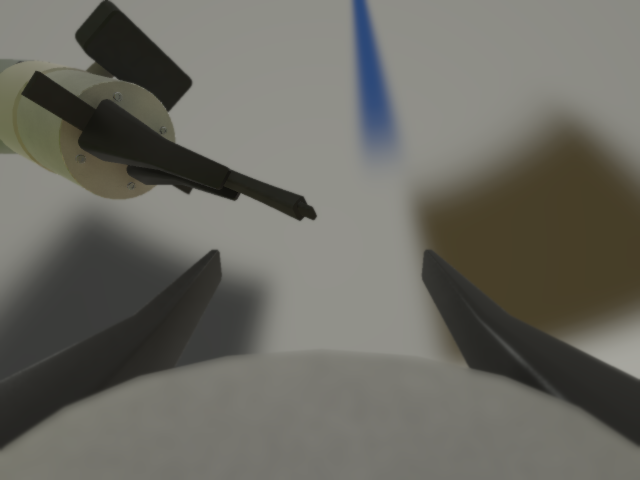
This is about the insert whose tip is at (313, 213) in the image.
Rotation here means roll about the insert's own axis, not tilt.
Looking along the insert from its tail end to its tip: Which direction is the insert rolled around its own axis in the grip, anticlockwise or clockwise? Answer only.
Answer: Anticlockwise
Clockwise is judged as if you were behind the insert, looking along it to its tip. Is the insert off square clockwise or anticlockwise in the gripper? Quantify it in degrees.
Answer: Anticlockwise, 17°
